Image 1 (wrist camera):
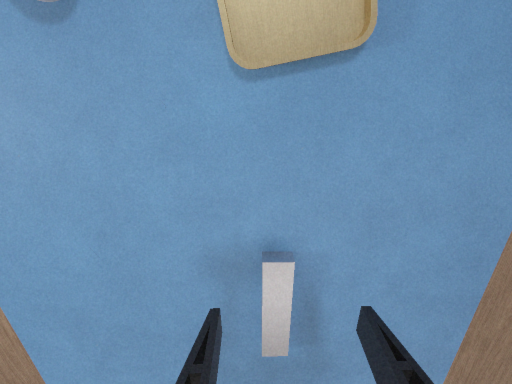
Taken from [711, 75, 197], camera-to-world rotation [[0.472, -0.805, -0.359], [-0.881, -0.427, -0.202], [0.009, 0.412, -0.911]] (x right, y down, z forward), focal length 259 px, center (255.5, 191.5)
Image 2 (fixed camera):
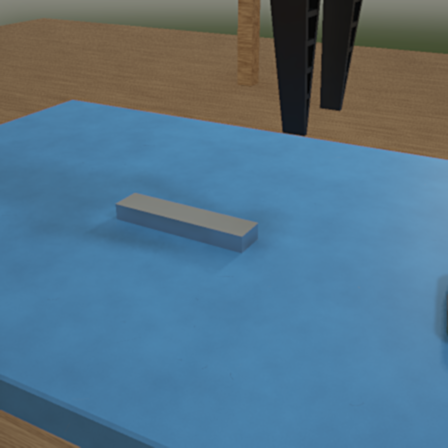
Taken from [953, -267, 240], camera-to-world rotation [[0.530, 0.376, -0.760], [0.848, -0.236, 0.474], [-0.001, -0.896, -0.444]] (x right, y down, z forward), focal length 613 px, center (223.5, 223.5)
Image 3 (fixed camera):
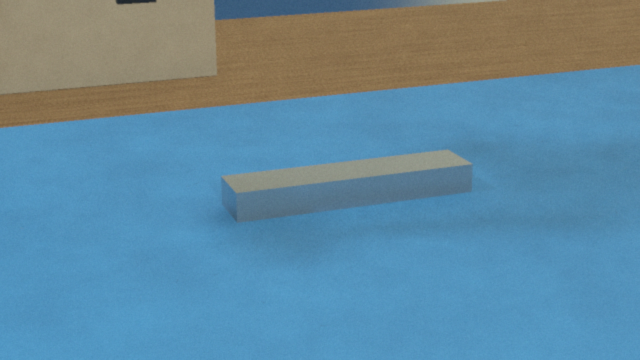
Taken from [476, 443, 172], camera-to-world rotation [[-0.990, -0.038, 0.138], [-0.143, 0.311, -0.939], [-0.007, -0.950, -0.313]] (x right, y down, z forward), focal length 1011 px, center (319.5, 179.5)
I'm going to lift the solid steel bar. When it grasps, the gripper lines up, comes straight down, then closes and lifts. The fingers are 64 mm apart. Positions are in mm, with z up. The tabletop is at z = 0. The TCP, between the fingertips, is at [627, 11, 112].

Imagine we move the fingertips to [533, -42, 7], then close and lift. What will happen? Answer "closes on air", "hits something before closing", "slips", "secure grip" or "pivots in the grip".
secure grip

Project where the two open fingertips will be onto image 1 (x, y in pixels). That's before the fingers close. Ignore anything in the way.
[241, 306] and [305, 305]

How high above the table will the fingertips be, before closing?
7 mm

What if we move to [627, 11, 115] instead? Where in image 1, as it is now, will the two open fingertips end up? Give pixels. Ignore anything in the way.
[220, 327] and [361, 325]

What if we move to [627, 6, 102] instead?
[232, 307] and [359, 305]
